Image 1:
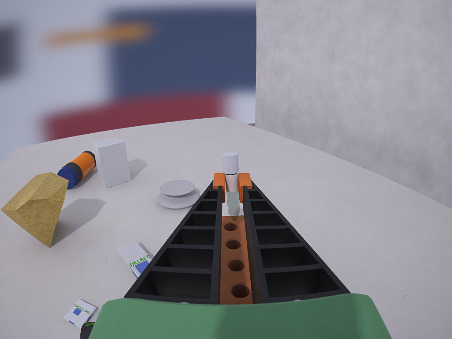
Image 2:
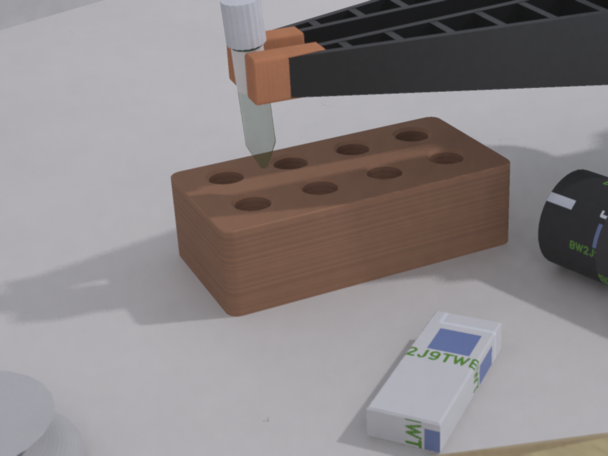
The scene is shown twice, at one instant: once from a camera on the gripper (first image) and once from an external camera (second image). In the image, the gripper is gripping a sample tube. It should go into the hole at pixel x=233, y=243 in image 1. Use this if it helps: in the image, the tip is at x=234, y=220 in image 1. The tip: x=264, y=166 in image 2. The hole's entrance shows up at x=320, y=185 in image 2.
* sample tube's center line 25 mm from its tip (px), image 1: x=232, y=193
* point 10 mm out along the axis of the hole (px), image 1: x=233, y=233
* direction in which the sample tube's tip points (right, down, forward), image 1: [0.08, 0.95, 0.29]
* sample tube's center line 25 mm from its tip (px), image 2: x=254, y=97
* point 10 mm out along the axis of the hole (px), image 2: x=318, y=158
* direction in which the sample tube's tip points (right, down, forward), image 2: [0.10, 0.84, 0.53]
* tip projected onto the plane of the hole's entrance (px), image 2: x=266, y=194
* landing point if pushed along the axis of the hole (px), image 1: x=234, y=230
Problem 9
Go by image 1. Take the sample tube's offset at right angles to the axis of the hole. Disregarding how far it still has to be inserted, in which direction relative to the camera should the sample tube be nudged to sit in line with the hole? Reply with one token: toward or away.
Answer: toward
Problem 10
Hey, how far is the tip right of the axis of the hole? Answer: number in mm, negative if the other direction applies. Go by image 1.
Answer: 0.7
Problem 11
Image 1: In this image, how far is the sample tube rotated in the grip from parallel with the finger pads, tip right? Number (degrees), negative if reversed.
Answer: 4
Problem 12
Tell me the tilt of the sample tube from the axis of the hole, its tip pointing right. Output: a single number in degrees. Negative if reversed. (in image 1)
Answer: 5
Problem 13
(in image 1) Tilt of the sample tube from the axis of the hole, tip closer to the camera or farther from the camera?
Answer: closer
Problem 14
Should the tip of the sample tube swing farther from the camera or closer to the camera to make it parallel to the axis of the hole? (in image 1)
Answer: farther
